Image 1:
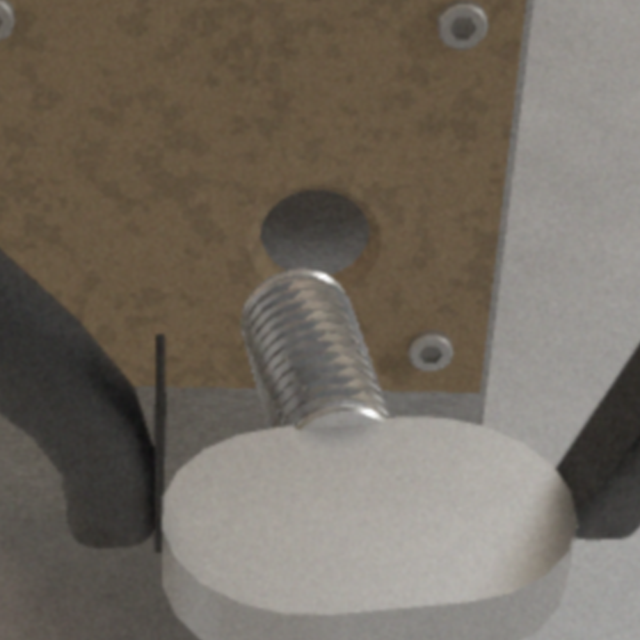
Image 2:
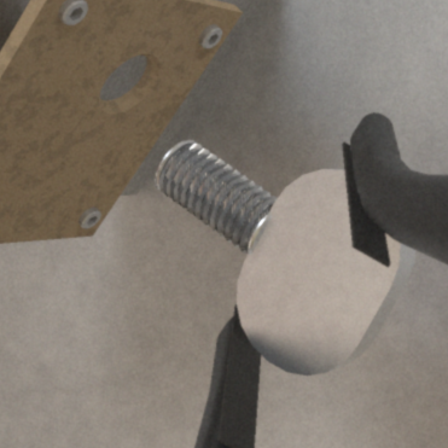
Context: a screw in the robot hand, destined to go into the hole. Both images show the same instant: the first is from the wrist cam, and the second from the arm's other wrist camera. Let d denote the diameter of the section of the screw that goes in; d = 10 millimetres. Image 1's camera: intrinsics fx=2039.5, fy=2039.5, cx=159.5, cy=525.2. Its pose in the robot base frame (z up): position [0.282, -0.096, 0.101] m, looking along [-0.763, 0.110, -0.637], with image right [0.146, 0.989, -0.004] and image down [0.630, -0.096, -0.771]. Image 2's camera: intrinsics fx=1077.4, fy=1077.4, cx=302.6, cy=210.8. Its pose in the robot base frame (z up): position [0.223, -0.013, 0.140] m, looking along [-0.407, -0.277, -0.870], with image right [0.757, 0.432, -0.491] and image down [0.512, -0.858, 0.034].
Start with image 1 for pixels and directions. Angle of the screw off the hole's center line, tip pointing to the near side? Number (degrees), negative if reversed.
1
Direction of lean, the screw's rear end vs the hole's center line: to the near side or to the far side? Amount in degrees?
1 degree to the far side
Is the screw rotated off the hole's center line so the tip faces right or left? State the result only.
left
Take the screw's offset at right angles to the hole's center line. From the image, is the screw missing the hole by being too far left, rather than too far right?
Yes
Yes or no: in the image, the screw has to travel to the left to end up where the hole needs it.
No
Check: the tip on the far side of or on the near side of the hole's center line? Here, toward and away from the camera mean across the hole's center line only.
near side
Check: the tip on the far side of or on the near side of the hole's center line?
near side
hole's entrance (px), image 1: (315, 243)
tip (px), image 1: (294, 313)
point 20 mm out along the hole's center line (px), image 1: (319, 362)
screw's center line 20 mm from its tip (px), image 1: (338, 452)
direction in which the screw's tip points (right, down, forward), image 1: [-0.13, -0.64, 0.76]
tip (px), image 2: (175, 164)
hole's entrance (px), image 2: (129, 84)
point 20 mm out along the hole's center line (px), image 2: (205, 161)
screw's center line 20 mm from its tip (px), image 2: (269, 232)
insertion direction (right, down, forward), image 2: [-0.66, -0.66, 0.35]
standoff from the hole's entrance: 1.8 cm
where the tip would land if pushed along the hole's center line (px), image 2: (107, 94)
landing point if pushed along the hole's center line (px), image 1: (292, 207)
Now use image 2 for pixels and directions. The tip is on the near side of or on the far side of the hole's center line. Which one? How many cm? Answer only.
0.3 cm to the near side
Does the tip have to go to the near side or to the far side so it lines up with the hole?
far side
